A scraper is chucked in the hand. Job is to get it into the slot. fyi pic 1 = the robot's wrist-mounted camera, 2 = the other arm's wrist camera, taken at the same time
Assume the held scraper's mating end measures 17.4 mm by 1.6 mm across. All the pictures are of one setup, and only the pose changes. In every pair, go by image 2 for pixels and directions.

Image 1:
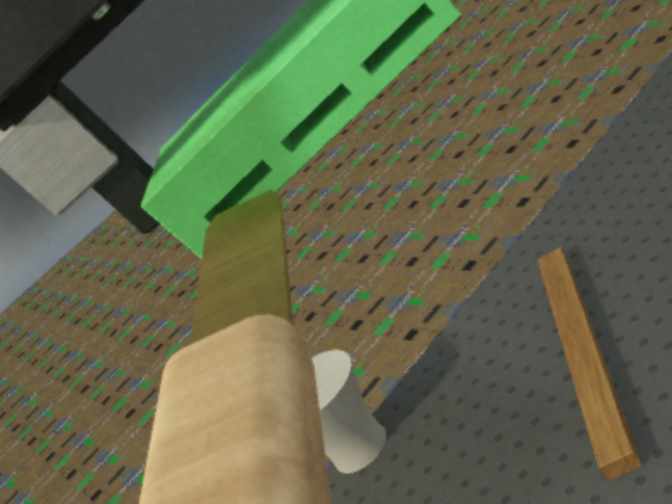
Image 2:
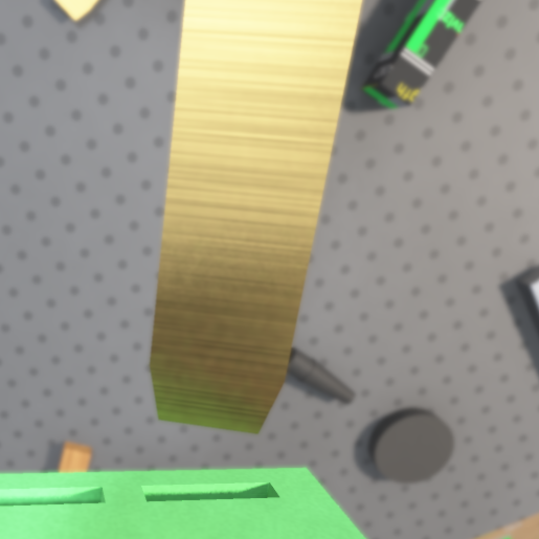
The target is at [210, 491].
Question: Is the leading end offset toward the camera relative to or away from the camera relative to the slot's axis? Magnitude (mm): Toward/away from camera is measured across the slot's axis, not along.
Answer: toward, 0.6 mm

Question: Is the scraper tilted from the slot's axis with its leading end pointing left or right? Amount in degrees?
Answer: 0°

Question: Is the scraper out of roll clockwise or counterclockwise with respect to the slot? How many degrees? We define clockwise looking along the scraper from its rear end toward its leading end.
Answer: clockwise, 19°

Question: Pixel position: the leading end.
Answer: [207, 425]

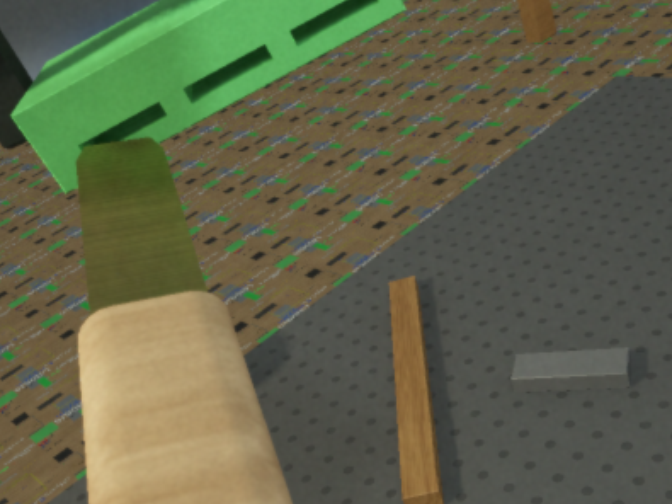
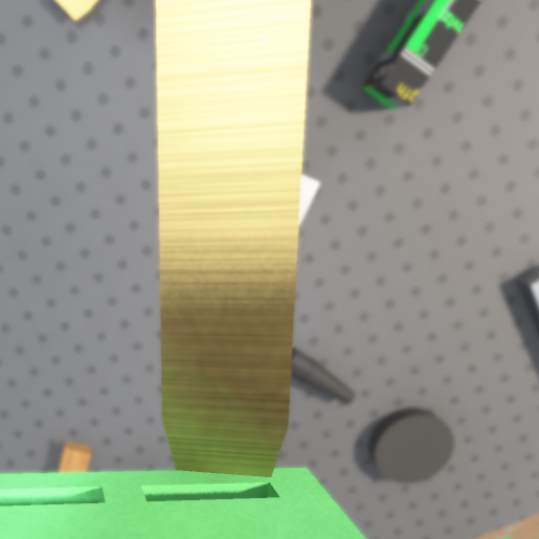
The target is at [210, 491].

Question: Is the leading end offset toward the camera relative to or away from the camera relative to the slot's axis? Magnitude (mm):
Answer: away, 1.8 mm

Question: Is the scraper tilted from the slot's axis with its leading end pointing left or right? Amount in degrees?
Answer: right, 8°

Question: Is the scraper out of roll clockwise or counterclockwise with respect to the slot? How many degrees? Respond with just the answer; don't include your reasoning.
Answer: clockwise, 23°

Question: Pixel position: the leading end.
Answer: [222, 472]

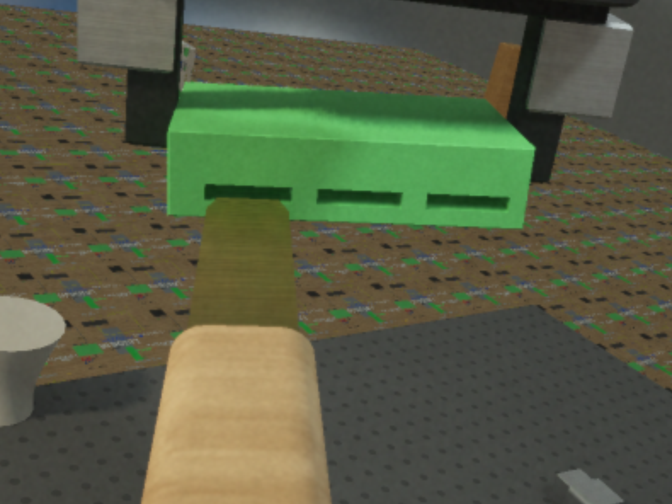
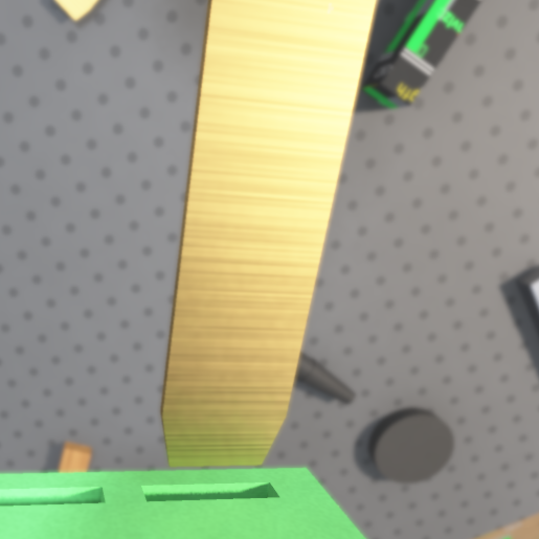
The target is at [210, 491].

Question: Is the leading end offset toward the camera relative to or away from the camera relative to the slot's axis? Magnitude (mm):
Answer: 0.0 mm

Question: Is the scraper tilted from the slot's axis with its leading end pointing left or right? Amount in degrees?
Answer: 0°

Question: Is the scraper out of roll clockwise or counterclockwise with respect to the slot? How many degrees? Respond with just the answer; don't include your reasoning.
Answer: 0°

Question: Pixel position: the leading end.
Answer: [215, 464]

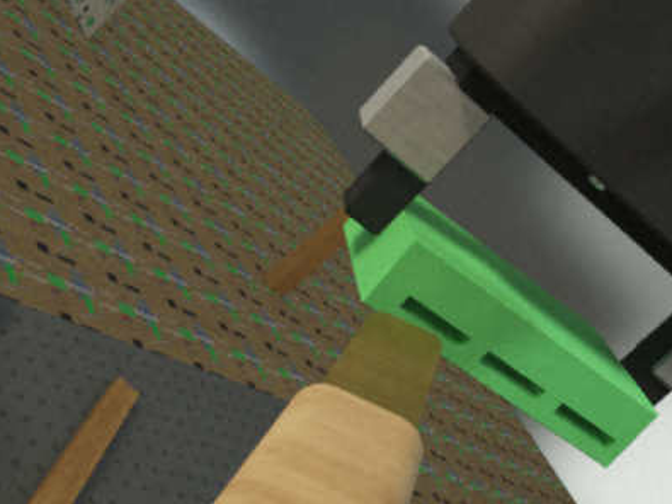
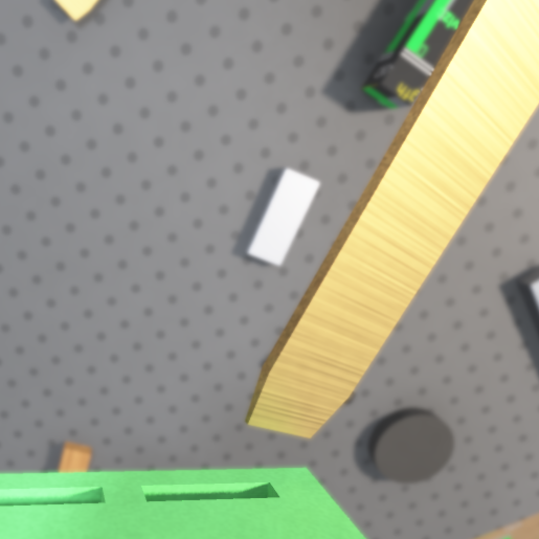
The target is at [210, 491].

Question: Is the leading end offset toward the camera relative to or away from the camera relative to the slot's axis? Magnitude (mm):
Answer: away, 5.1 mm

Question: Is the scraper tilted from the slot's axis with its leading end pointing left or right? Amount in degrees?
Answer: left, 19°

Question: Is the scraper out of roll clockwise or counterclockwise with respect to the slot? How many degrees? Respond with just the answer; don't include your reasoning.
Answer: counterclockwise, 17°

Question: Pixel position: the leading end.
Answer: [278, 430]
